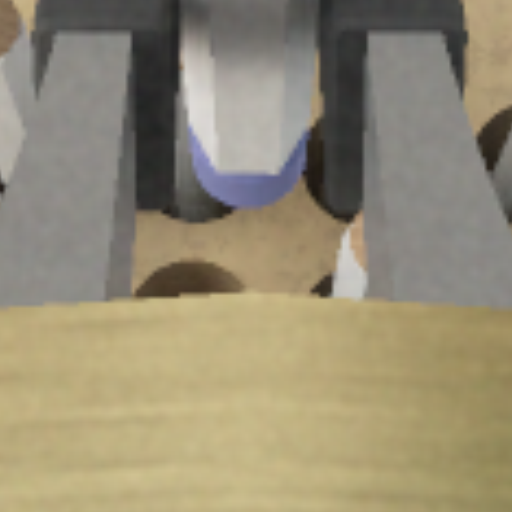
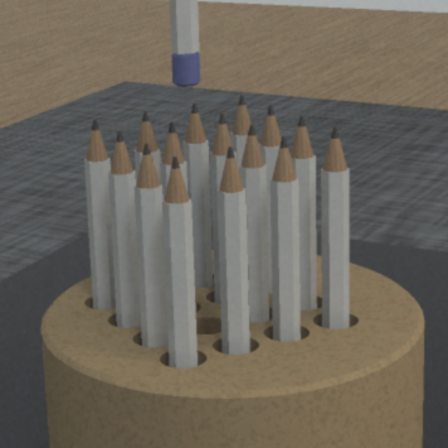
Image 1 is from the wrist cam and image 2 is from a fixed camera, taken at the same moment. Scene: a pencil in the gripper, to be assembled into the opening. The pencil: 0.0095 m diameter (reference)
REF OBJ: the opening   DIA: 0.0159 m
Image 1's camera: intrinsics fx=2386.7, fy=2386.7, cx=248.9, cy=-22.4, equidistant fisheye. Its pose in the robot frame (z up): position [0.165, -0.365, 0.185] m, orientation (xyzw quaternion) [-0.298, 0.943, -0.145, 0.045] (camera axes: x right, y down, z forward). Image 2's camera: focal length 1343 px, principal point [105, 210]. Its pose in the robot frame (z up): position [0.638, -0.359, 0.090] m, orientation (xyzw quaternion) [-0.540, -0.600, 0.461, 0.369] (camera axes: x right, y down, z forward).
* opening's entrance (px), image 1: [192, 325]
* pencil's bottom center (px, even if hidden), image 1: [248, 155]
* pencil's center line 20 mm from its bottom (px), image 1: [248, 94]
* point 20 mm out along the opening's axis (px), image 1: [188, 297]
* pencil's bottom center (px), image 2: [186, 84]
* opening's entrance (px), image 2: [206, 325]
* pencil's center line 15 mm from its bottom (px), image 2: [184, 40]
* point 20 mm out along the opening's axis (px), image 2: [204, 273]
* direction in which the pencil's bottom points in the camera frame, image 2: [0.06, 0.95, 0.30]
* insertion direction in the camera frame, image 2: [0.06, 0.95, 0.30]
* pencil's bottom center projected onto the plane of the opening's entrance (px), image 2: [195, 320]
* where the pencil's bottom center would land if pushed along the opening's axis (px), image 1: [248, 320]
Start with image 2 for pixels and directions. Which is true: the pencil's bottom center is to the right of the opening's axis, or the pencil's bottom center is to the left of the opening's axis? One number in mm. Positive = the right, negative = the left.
-3.8
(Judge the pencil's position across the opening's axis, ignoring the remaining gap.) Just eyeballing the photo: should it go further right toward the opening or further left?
It should go further right.
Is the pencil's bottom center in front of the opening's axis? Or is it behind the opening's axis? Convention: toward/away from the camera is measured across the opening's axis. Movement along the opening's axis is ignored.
behind
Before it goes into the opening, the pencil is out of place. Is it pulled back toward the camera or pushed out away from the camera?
Pushed out
